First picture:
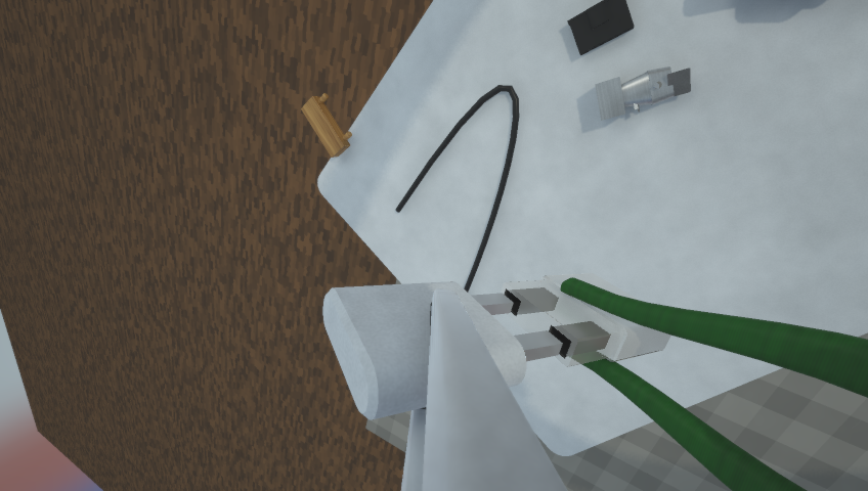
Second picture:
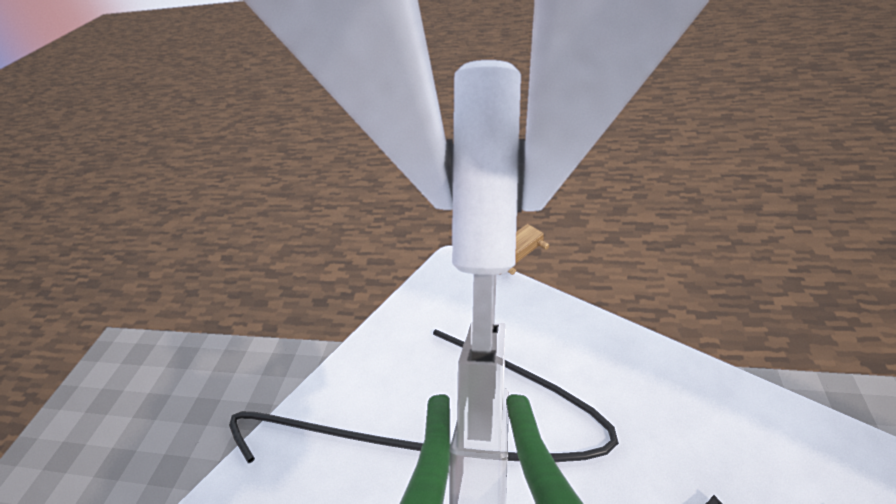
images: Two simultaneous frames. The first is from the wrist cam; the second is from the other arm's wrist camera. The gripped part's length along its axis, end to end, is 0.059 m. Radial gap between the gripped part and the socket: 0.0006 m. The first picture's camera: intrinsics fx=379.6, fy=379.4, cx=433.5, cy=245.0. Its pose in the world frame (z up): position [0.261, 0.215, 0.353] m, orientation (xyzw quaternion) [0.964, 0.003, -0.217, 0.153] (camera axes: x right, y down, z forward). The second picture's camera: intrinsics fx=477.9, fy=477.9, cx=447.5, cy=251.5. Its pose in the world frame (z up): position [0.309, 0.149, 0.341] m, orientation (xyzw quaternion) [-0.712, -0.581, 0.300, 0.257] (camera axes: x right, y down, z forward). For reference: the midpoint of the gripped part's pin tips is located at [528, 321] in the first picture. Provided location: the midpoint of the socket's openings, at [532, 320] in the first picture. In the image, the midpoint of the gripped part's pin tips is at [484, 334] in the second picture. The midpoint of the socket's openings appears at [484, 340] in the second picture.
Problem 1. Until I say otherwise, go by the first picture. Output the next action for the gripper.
It's lined up and straight, so guide it straight in.
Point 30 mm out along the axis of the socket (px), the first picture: [451, 331]
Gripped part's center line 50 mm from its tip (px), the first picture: [377, 340]
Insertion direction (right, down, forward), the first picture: [0.87, 0.00, 0.50]
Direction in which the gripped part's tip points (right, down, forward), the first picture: [0.87, 0.00, 0.50]
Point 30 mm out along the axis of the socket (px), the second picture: [487, 216]
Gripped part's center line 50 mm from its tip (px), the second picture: [489, 122]
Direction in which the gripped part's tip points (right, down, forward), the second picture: [-0.01, 0.99, 0.12]
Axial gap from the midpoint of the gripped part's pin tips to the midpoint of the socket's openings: 1.6 mm
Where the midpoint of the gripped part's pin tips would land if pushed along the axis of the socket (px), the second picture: [484, 340]
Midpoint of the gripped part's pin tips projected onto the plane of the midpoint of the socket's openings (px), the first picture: [532, 320]

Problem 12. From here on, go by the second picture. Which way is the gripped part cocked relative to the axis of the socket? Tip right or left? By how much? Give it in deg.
0°
